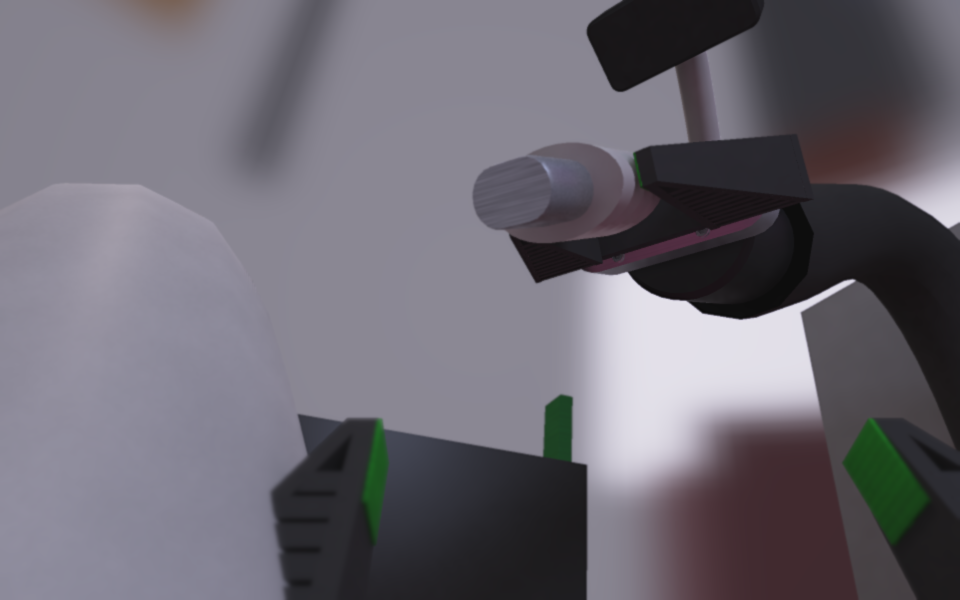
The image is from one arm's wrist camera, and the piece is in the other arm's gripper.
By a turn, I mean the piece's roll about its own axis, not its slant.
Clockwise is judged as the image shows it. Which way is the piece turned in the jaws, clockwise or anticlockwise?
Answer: Clockwise
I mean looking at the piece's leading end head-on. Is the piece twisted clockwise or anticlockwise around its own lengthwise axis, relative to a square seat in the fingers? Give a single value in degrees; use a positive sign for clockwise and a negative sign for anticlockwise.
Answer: 7
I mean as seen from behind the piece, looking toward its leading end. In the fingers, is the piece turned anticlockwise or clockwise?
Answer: Anticlockwise
